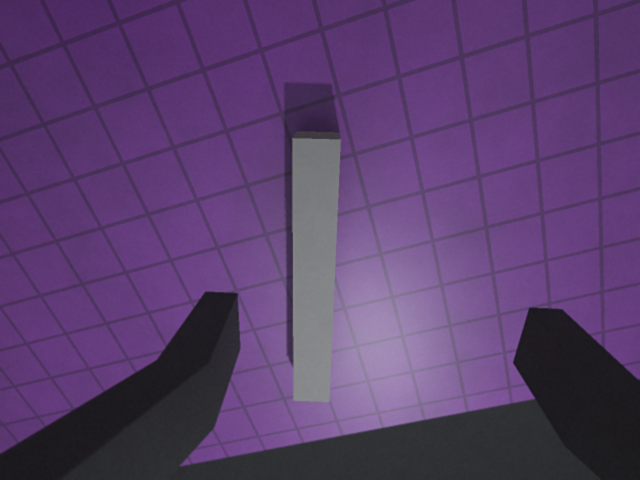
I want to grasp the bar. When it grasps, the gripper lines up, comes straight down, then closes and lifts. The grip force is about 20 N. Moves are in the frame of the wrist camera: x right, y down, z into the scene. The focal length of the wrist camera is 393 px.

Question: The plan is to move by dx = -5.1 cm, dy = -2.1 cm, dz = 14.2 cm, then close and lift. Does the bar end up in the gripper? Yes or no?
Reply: No

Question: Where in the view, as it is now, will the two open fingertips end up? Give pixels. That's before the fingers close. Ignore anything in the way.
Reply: [205, 243] and [329, 249]

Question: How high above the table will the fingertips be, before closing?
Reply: 1.4 cm
